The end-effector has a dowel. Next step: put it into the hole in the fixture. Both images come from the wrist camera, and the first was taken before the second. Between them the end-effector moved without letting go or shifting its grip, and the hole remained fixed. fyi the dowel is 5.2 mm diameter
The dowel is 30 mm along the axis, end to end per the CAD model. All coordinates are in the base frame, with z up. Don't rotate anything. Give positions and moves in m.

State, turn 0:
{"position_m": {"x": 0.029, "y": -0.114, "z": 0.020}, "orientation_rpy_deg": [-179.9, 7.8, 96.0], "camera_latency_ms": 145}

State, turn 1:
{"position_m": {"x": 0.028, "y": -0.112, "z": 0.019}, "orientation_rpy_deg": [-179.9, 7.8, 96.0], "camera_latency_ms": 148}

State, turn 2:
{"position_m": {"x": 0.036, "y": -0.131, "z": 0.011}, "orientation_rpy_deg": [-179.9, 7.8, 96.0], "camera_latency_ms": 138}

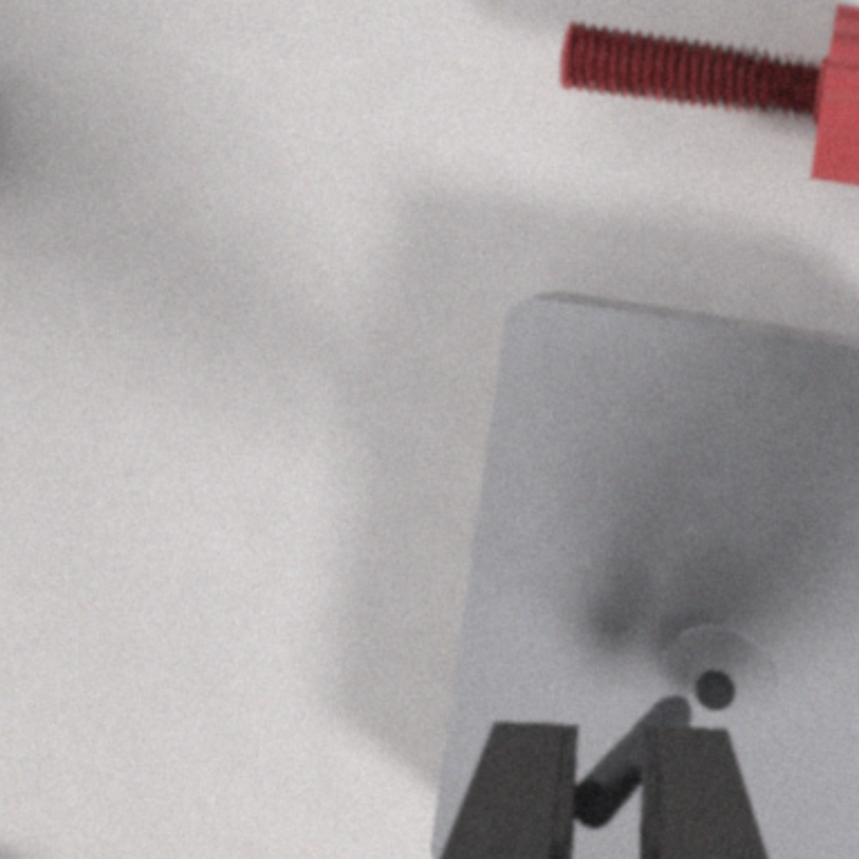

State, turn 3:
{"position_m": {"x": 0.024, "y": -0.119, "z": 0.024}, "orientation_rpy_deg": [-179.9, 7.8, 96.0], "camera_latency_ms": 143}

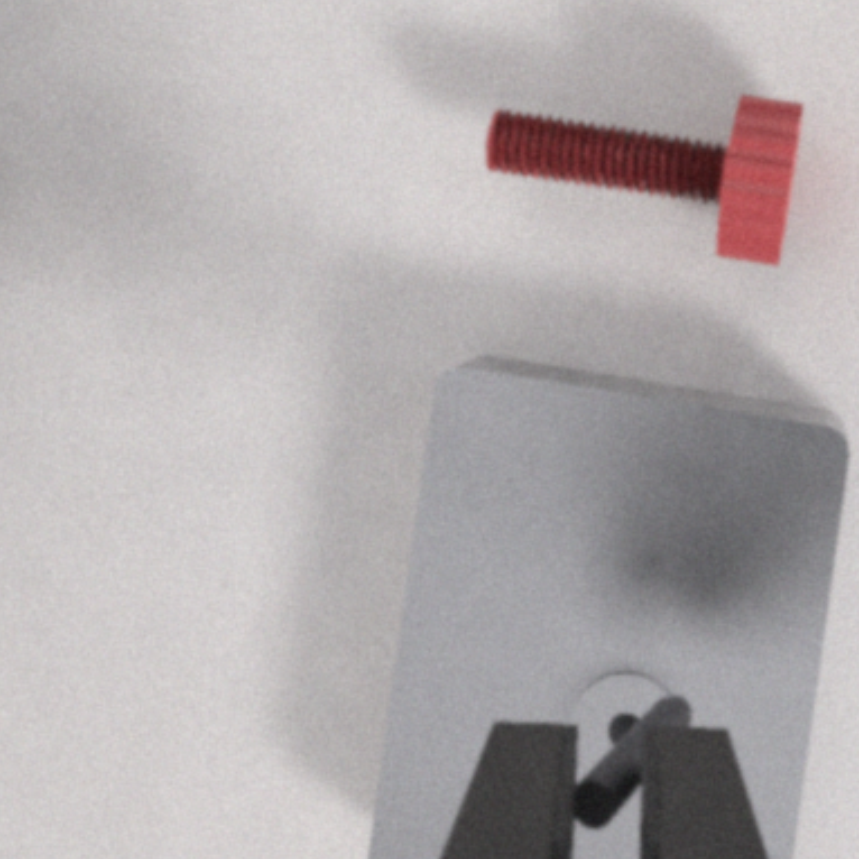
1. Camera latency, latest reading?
143 ms

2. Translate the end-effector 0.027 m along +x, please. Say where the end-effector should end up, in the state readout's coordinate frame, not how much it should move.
{"x": 0.051, "y": -0.119, "z": 0.024}

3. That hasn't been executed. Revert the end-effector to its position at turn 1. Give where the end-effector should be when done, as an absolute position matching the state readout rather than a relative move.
{"x": 0.028, "y": -0.112, "z": 0.019}
